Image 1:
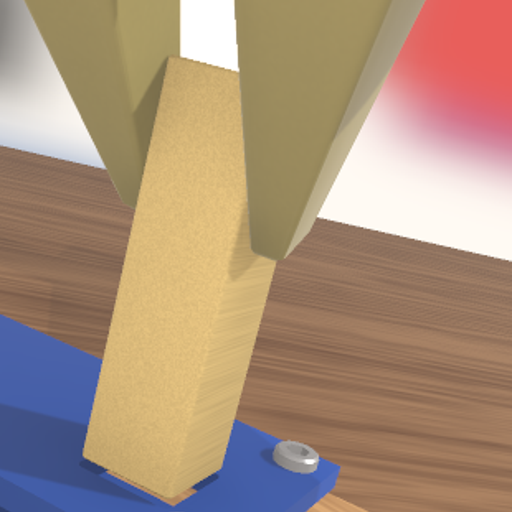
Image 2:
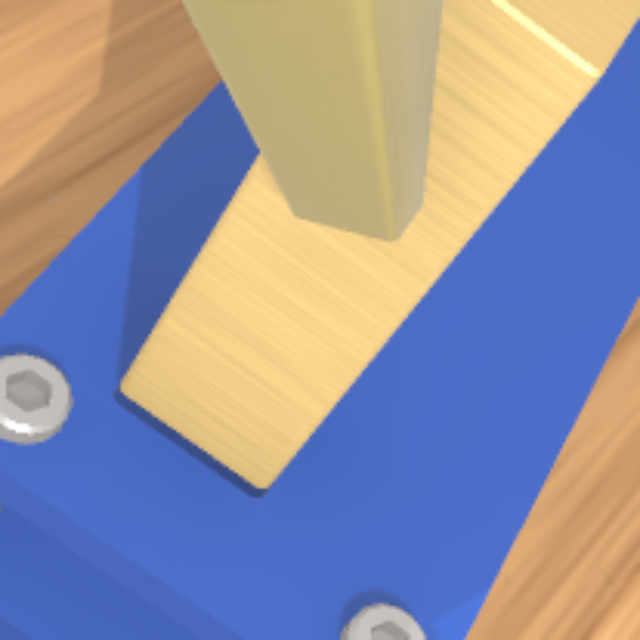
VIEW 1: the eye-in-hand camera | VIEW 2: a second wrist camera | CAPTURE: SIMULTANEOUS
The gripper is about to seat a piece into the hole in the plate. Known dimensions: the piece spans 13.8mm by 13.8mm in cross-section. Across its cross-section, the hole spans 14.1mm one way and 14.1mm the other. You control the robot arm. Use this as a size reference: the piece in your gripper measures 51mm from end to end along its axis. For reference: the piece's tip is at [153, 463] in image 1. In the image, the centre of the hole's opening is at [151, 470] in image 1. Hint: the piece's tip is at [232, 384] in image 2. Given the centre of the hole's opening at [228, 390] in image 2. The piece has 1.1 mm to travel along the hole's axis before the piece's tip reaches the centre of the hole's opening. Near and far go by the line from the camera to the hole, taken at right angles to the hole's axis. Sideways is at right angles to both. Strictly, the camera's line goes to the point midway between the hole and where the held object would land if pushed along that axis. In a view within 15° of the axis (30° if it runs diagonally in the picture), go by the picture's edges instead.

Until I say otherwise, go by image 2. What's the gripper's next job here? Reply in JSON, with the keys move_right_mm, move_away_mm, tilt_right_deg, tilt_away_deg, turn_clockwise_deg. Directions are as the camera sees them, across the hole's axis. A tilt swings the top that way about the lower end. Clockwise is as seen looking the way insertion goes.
{"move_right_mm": 0.0, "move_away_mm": 0.1, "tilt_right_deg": 0, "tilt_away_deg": 0, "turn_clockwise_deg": 0}
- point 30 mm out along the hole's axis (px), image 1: [205, 254]
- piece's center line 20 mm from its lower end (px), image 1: [187, 321]
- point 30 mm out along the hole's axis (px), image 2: [384, 170]
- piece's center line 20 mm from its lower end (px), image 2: [331, 244]
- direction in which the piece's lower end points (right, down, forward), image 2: [-0.47, 0.52, 0.72]
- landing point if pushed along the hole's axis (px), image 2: [228, 391]
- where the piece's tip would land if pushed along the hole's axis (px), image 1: [151, 470]
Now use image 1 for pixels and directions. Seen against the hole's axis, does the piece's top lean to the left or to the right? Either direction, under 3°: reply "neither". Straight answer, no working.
neither
